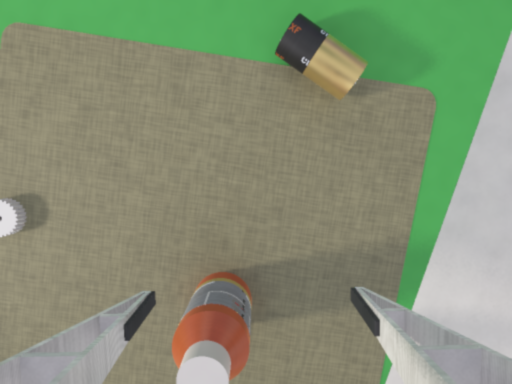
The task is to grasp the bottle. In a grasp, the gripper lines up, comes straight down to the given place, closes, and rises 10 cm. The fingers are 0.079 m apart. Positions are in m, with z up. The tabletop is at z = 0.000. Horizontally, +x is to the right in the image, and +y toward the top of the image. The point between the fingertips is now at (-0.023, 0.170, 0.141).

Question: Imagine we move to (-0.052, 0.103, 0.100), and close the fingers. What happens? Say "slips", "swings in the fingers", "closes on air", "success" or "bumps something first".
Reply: success
